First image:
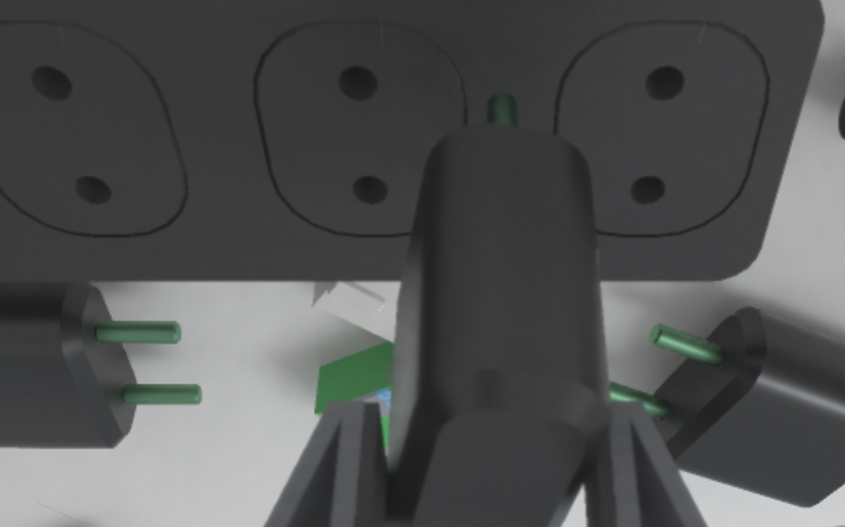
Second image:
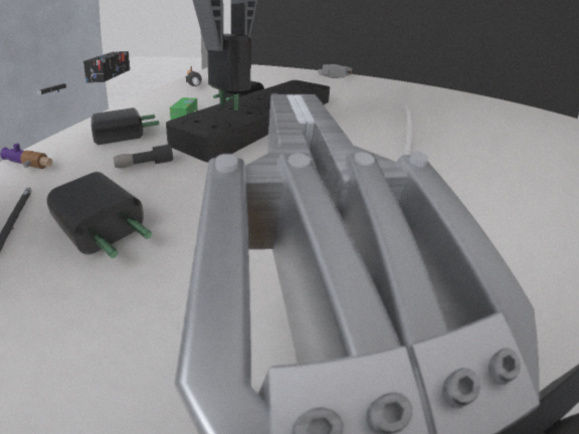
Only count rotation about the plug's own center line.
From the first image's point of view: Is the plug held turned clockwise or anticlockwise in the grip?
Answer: Clockwise
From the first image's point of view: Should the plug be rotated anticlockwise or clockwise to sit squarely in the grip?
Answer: Anticlockwise
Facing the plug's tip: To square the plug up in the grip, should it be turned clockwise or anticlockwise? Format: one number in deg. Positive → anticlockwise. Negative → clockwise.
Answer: -12
